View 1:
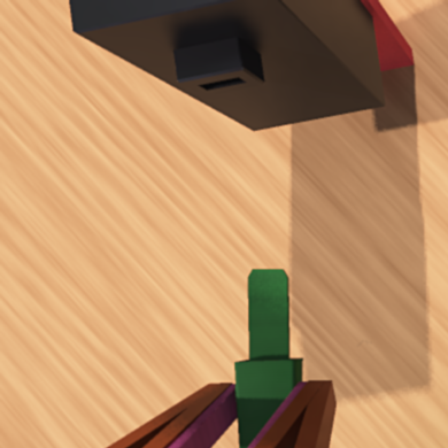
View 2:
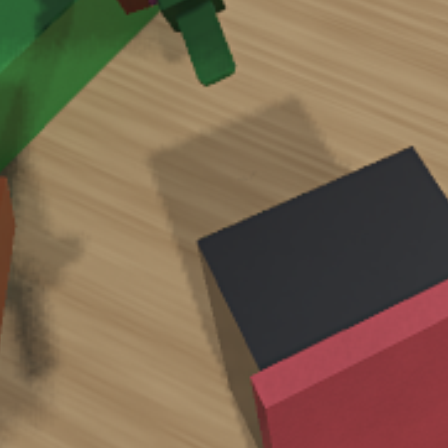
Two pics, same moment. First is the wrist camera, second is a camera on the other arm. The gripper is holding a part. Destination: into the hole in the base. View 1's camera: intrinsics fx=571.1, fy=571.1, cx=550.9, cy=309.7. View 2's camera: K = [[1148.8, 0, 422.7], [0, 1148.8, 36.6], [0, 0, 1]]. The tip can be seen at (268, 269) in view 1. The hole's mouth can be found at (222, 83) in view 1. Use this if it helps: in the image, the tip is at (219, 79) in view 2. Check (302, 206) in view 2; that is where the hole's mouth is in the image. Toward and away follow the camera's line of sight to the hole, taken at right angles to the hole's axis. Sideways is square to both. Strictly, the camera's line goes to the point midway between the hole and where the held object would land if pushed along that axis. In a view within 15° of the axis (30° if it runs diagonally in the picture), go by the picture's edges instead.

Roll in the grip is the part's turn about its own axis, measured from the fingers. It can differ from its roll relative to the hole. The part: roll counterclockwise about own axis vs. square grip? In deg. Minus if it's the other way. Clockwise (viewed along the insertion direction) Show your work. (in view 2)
Across its tip, its midline runs from (205, 85) to (233, 72)
Square in the fingers, that would run from (204, 84) to (234, 74)
So it's rolled about 12° clockwise
So: -12
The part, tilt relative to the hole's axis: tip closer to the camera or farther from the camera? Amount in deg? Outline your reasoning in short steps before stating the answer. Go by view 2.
Tip at (219, 79)
10 mm back along its center line: (205, 40)
If it were straight, that would be at (198, 42)
The difference has a component of 1.1 px farther from the camera
At about 3.35 px/mm, that's 1.1 / 3.35 = 0.3 mm
Its back end leans asin(0.3 / 10) = 2° that way, so its tip points closer to the camera
So: Closer, 2 deg
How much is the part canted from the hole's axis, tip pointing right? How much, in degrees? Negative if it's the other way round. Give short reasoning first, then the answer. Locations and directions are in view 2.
Tip at (219, 79)
10 mm back along its center line: (205, 40)
If it were straight, that would be at (198, 42)
The difference has a component of 6.5 px right
At about 5.34 px/mm, that's 6.5 / 5.34 = 1.2 mm
Its back end leans asin(1.2 / 10) = 7° that way, so its tip points left
So: -7
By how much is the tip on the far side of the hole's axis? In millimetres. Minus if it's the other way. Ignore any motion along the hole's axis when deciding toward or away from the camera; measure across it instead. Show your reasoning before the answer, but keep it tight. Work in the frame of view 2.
View 2: tip at (219, 79), hole at (302, 206)
View 1: tip at (268, 269), hole at (222, 83)
Let g be the gap along the axis, d the offset away from view 2's camera, and s the offset to the right in view 2
s ≈ -1.7 mm
In view 2 it looks 28.0 mm out along the axis: 0.87 g - 0.5 d = 28.0
In view 1 it looks 34.7 mm out along the axis: 0.91 g + 0.4 d + 0.14 s = 34.7
Solving: g = 35.7 mm, d = 6.1 mm
So: 6.1
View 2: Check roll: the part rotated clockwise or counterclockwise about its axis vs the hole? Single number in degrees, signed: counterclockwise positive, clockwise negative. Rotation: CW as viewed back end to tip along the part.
-17
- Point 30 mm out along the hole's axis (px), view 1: (243, 236)
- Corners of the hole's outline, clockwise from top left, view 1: (197, 85), (238, 77), (247, 82), (206, 90)
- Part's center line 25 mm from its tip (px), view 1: (270, 392)
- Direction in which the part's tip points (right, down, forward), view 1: [-0.03, -1.00, 0.02]
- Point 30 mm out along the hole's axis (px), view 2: (229, 78)
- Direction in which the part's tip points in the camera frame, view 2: [0.37, 0.71, -0.60]
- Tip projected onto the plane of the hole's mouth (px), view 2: (302, 227)
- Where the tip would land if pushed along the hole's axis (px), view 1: (244, 96)
